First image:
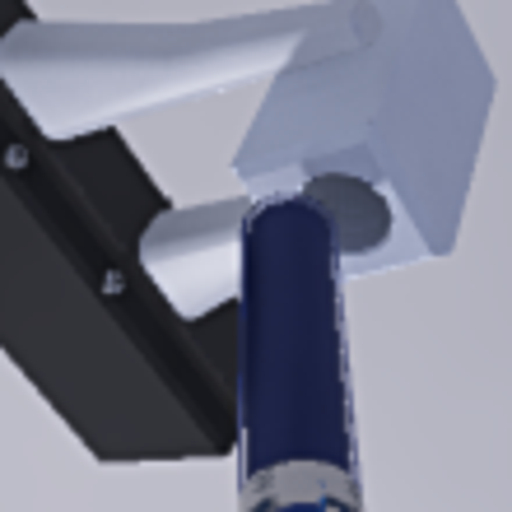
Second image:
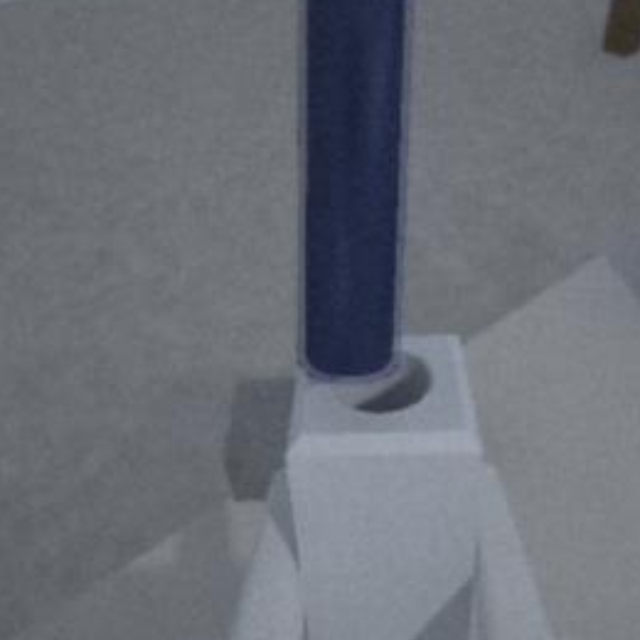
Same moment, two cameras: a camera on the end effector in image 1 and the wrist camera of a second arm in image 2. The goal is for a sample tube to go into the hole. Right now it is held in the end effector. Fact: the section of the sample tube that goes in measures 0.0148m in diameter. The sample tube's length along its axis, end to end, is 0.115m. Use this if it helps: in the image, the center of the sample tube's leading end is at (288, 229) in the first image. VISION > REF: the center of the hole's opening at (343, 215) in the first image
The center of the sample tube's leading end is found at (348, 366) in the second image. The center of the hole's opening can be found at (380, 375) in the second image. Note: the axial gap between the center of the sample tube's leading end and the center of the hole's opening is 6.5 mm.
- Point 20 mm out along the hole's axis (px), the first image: (311, 301)
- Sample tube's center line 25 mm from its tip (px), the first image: (293, 332)
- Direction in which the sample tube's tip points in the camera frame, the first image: [-0.02, -0.60, 0.80]
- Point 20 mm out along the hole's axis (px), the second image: (377, 264)
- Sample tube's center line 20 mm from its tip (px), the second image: (351, 228)
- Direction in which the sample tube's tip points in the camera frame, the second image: [-0.03, 0.98, 0.21]
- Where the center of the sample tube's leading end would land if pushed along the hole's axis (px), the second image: (350, 400)
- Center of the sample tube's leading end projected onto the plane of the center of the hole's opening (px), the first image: (299, 203)
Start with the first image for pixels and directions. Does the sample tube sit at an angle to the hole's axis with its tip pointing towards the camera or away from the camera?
Away
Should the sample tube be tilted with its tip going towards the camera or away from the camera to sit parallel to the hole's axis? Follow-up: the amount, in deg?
10° towards
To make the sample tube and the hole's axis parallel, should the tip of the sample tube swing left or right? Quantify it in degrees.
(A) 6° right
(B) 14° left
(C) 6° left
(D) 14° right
D
